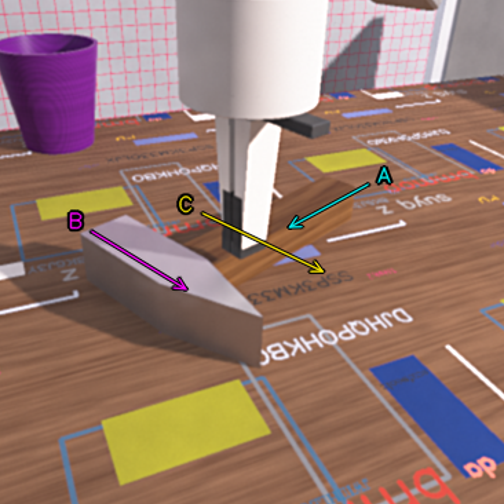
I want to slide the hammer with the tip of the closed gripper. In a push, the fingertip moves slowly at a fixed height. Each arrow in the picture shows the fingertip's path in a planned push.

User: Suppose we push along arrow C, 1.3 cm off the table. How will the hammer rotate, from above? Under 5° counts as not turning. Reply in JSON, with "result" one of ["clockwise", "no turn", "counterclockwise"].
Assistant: {"result": "clockwise"}
